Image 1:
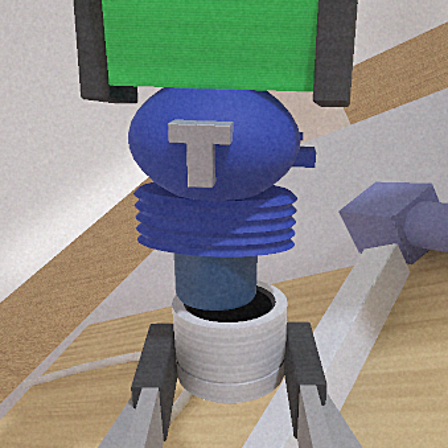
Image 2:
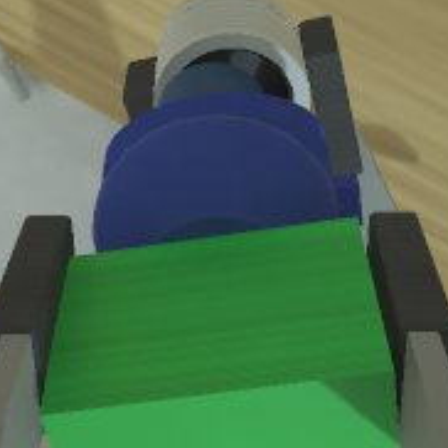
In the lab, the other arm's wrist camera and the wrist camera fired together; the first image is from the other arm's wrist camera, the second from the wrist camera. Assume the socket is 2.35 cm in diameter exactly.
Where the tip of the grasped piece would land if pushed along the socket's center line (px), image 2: (212, 105)
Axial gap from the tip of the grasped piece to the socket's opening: 1.8 mm
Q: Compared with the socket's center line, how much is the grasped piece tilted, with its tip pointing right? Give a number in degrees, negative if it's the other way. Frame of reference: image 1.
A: -1
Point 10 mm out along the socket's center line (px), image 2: (232, 131)
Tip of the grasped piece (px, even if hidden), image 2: (212, 110)
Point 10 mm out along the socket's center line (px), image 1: (229, 267)
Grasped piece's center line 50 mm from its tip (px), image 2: (218, 266)
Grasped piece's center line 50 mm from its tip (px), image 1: (214, 97)
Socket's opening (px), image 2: (231, 105)
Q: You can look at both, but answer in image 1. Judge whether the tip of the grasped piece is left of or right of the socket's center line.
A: Left
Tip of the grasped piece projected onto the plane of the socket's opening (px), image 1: (216, 299)
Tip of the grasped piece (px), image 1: (216, 293)
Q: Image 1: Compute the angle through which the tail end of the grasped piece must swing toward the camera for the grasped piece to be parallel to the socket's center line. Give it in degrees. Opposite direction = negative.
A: 1
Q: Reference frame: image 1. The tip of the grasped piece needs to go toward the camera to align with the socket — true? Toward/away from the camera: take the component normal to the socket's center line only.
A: Yes
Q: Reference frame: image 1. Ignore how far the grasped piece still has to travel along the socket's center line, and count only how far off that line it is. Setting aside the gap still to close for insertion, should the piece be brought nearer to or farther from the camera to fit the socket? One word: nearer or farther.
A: nearer
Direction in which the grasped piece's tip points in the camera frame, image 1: [-0.03, 0.89, 0.45]
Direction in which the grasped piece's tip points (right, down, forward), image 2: [-0.02, -0.57, 0.82]
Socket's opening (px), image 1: (229, 300)
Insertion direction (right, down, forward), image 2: [0.00, -0.59, 0.81]
